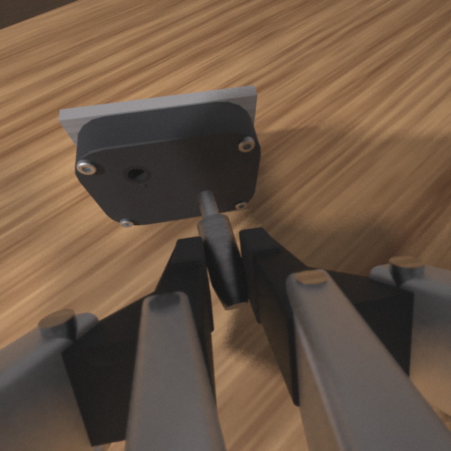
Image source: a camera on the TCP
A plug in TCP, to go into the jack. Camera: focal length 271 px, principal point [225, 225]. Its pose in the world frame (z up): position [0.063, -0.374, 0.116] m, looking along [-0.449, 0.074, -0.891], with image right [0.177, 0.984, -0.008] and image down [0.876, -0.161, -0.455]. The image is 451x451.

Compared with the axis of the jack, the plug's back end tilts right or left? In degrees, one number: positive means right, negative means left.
5
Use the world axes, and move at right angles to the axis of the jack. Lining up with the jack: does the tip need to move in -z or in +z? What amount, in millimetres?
+z, 4 mm
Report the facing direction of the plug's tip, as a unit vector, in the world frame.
[-1.00, -0.09, 0.00]
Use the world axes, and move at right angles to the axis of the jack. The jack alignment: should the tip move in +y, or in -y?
-y
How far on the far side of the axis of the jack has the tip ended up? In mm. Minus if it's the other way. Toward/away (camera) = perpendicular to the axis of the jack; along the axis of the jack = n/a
2
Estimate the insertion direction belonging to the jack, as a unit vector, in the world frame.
[-1.00, 0.00, 0.00]
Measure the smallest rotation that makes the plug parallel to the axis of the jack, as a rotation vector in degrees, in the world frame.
[0, 0, -5]
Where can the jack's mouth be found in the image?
[137, 174]
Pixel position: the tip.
[204, 193]
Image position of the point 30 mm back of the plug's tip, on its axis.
[229, 282]
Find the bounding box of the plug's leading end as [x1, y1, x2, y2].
[198, 189, 210, 197]
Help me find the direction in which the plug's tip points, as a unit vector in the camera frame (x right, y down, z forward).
[-0.26, -0.86, 0.44]
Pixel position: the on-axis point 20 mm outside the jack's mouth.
[139, 230]
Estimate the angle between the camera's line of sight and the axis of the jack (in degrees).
51 degrees
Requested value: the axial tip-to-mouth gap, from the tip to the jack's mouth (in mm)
8 mm
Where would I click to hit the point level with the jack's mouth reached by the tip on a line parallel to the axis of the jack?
[201, 173]
